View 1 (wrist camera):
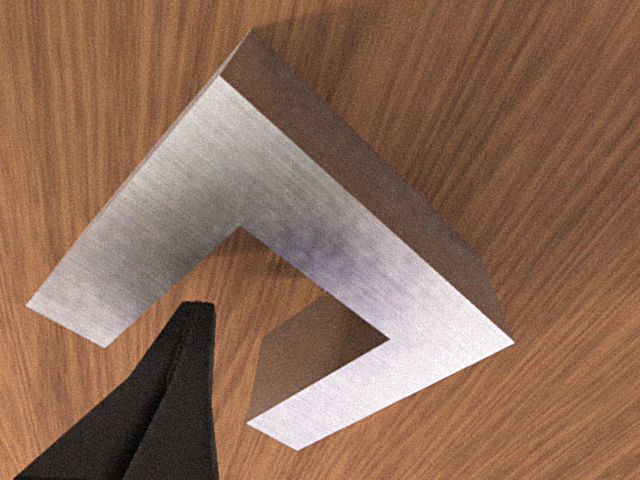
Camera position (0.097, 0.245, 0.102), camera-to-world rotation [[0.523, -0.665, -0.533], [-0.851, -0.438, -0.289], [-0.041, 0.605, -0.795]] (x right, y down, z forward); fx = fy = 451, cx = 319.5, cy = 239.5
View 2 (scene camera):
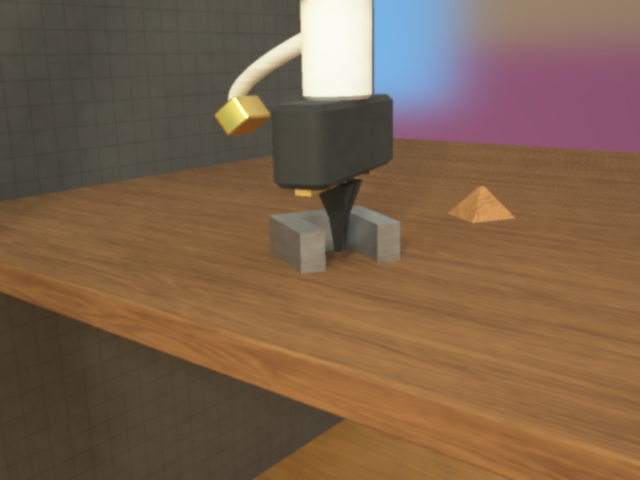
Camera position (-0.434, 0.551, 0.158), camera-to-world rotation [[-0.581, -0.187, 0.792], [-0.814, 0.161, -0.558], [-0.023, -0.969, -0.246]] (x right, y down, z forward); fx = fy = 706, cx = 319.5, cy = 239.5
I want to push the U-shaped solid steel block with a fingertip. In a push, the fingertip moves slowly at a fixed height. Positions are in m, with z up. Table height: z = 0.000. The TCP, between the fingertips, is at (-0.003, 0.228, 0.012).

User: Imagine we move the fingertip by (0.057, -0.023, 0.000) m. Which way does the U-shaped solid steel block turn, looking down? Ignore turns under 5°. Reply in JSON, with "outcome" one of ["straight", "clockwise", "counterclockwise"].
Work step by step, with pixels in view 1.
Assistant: The push goes from (199, 307) to (383, 204).
In view 1, it goes mostly right.
The center of mass is at (295, 265). Projected to the push's height, it's at (296, 255).
The push's line passes through the center of mass.
Pushing right, through the center of mass, slides it with almost no turn.
Answer: {"outcome": "straight"}

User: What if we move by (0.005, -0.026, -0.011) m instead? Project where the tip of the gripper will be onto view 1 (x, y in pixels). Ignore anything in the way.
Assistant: (290, 307)
